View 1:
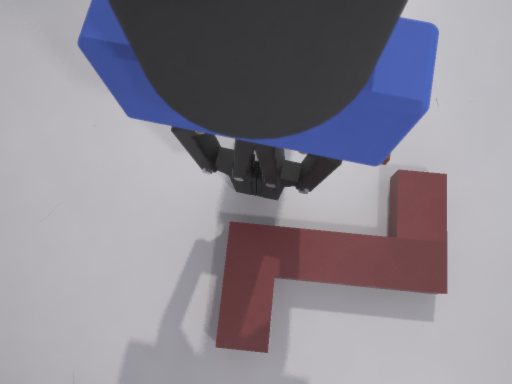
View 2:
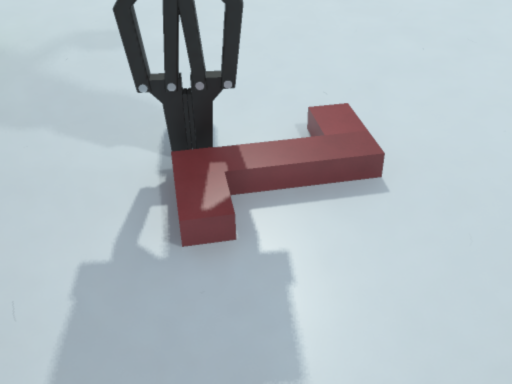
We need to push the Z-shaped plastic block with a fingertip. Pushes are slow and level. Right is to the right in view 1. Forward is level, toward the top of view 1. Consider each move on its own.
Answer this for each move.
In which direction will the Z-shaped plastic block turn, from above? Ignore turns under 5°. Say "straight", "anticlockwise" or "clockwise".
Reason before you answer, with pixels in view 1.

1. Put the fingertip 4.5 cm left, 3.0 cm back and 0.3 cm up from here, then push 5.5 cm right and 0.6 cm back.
Center of mass: (333, 258)
Path: (173, 241) to (277, 252)
The line of the push goes through the center of mass.
That leaves almost no lever to turn it.
Answer: straight

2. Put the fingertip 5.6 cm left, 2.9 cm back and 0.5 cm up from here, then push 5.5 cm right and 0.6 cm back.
Center of mass: (333, 258)
Path: (150, 240) to (256, 250)
The line of the push goes through the center of mass.
That leaves almost no lever to turn it.
Answer: straight

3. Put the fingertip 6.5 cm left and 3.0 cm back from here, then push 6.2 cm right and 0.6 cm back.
Center of mass: (333, 258)
Path: (137, 243) to (254, 254)
Looking along the push, its line passes 0.2 cm right of the center of mass.
That leaves almost no lever to turn it.
Answer: straight

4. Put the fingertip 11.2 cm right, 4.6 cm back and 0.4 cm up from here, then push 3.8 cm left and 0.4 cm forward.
Center of mass: (333, 258)
Path: (475, 272) to (401, 264)
The line of the push goes through the center of mass.
That leaves almost no lever to turn it.
Answer: straight

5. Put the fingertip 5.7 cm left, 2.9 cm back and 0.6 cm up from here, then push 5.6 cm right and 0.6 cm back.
Center of mass: (333, 258)
Path: (149, 239) to (257, 250)
The line of the push goes through the center of mass.
That leaves almost no lever to turn it.
Answer: straight
